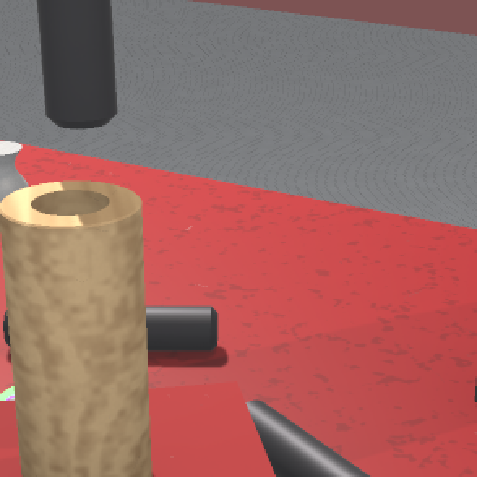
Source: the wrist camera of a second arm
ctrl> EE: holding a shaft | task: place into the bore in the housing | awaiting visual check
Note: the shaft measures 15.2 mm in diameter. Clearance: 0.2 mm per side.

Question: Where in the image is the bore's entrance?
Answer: (70, 202)

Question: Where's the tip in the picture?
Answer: (82, 122)

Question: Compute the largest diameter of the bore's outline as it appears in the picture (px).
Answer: 79 px

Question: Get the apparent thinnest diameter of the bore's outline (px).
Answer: 25 px

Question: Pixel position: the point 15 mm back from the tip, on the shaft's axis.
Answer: (77, 50)

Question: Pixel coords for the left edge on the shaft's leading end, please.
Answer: (56, 124)

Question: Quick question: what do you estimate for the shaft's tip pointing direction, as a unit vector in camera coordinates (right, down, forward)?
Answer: [0.01, 0.91, 0.42]

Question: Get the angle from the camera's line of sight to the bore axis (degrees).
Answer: 71°

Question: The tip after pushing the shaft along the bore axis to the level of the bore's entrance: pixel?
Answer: (84, 161)

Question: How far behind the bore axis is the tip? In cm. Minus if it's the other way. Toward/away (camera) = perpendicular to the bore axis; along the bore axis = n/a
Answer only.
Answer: +2.67

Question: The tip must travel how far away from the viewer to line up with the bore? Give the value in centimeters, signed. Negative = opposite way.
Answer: -2.67

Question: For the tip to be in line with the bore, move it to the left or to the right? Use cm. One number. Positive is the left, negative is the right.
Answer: +0.34

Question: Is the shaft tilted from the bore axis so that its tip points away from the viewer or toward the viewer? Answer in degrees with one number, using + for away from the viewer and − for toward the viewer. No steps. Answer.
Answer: -3

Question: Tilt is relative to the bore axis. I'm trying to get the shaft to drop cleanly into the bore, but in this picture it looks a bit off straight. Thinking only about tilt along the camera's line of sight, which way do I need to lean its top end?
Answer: Toward the camera
